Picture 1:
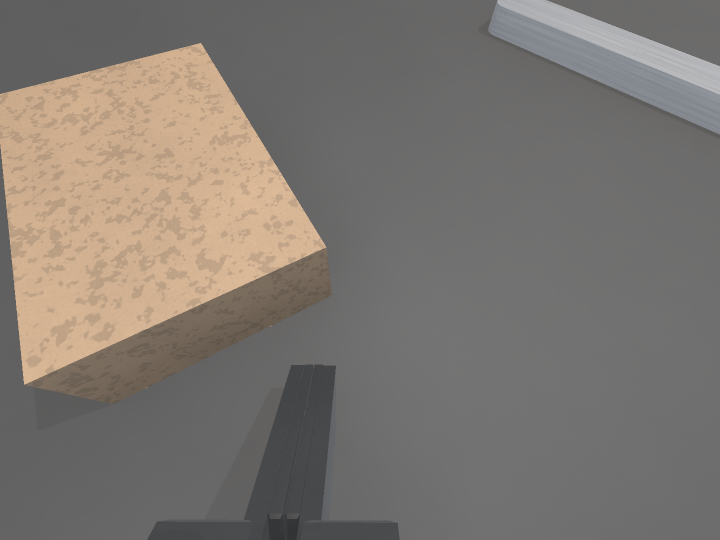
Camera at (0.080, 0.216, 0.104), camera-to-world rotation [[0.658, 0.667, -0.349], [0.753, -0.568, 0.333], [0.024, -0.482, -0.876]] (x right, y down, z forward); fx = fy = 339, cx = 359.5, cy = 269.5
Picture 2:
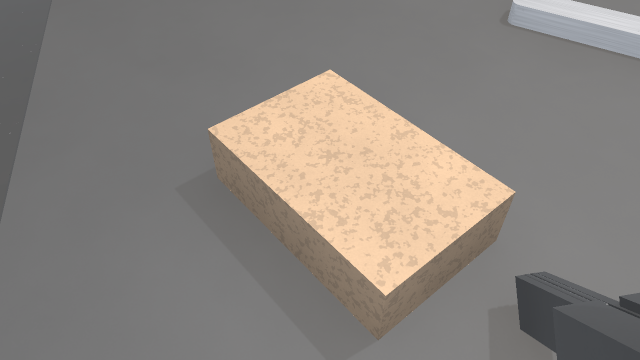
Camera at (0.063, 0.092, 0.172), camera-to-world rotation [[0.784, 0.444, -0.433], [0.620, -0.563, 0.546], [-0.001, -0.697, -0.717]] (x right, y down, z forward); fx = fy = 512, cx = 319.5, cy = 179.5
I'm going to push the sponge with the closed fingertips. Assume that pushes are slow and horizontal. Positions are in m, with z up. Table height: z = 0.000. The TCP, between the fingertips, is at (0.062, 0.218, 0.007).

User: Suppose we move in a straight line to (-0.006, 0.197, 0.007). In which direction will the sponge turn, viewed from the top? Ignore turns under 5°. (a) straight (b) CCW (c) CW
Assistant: c

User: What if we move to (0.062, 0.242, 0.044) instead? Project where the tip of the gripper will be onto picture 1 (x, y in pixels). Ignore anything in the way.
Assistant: (395, 281)

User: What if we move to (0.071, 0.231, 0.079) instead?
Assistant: (418, 243)
